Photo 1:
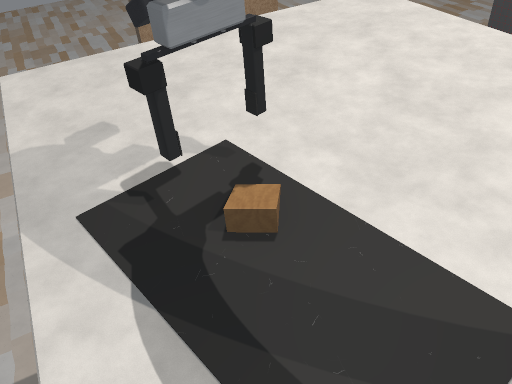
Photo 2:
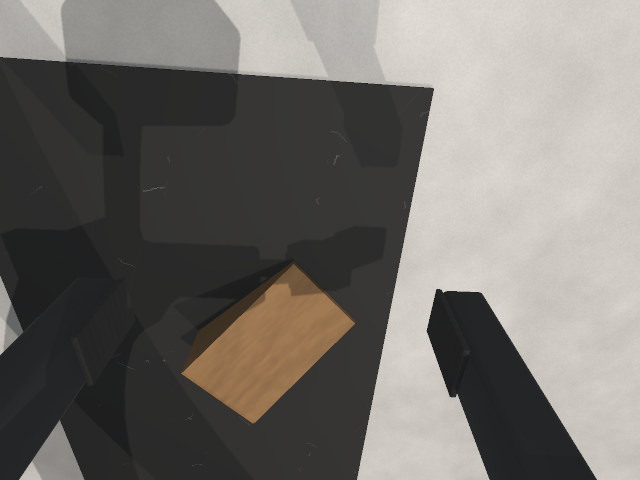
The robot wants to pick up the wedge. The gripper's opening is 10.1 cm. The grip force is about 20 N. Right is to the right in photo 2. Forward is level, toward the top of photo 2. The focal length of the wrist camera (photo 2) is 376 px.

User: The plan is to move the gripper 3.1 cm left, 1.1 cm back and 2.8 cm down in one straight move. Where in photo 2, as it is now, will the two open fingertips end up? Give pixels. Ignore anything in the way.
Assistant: (92, 277) and (335, 286)

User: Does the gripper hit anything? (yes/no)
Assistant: no

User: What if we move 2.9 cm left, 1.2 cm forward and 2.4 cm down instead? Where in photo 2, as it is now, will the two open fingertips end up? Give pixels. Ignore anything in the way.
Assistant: (75, 234) and (342, 245)

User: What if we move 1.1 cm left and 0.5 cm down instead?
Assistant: (106, 289) and (395, 300)
